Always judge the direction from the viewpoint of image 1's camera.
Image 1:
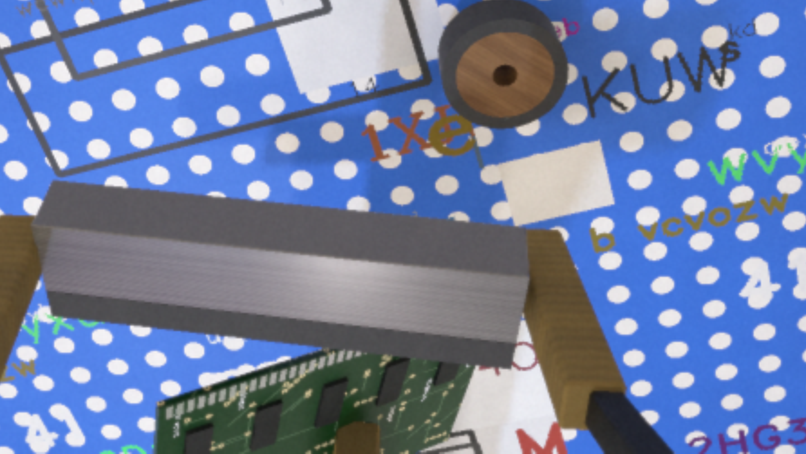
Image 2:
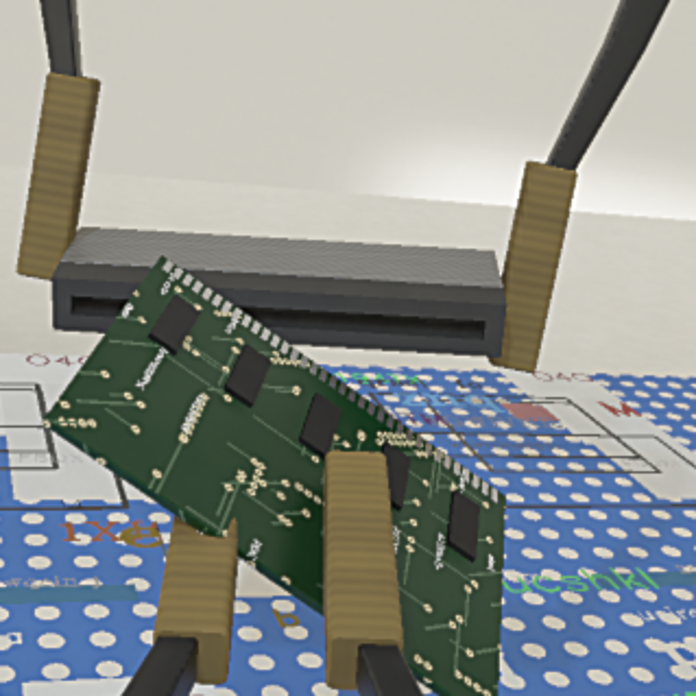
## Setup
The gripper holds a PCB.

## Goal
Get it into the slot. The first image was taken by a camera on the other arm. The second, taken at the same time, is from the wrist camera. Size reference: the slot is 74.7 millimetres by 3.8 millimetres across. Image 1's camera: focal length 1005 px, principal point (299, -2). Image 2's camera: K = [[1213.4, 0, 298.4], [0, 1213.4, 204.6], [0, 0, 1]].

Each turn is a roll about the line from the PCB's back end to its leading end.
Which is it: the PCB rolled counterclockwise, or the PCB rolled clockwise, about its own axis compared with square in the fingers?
counterclockwise
